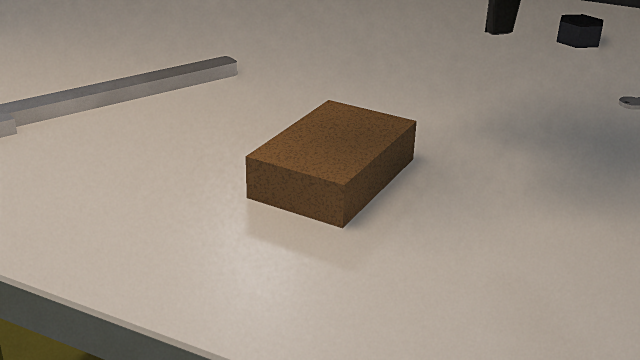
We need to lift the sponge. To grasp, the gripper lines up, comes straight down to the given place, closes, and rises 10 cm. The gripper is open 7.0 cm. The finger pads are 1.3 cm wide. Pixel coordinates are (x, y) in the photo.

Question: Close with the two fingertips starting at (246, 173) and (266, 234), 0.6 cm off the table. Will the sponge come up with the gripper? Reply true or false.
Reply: false
